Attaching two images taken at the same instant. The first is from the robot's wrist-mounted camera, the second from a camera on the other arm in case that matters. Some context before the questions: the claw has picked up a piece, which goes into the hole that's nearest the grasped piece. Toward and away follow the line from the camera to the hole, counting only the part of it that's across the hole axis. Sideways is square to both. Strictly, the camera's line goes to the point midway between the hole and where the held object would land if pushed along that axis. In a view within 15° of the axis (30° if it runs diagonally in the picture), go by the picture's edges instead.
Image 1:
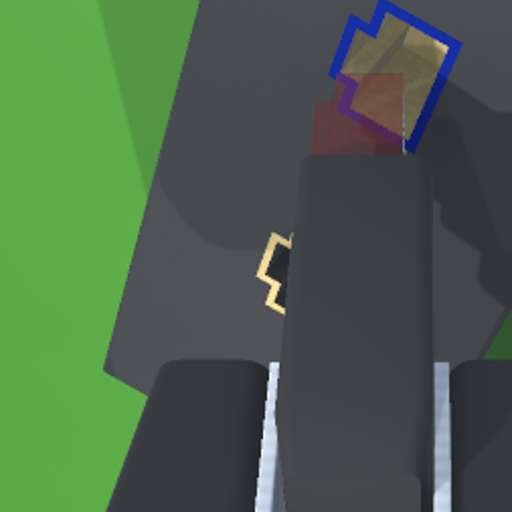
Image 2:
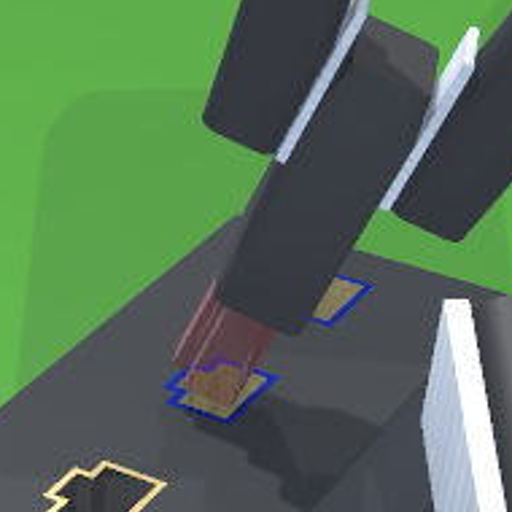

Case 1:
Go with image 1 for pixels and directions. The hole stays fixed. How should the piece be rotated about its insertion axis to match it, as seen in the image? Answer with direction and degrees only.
clockwise 20 degrees
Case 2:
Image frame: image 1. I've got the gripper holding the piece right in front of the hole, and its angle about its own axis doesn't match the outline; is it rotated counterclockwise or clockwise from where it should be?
It's rotated 20° counterclockwise from where it should be.
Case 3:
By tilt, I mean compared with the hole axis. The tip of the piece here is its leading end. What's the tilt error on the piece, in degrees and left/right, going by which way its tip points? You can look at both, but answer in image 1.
20° left
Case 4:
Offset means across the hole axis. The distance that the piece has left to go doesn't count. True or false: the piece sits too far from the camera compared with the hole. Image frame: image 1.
True
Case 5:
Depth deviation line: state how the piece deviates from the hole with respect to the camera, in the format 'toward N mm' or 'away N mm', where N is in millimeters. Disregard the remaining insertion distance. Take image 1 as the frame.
away 3.1 mm
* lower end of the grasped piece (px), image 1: [371, 121]
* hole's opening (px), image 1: [397, 78]
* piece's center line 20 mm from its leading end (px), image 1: [366, 252]
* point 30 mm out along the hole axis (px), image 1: [269, 233]
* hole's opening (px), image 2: [223, 390]
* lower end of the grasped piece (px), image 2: [213, 372]
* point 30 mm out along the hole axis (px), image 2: [240, 183]
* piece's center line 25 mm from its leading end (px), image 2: [296, 228]
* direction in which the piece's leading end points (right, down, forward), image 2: [-0.36, 0.69, 0.63]
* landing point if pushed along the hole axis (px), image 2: [211, 400]
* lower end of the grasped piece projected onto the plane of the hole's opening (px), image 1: [387, 102]
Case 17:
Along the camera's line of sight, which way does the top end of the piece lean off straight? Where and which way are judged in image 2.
Toward the camera
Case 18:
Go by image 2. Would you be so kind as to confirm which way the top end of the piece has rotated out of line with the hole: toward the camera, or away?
Toward
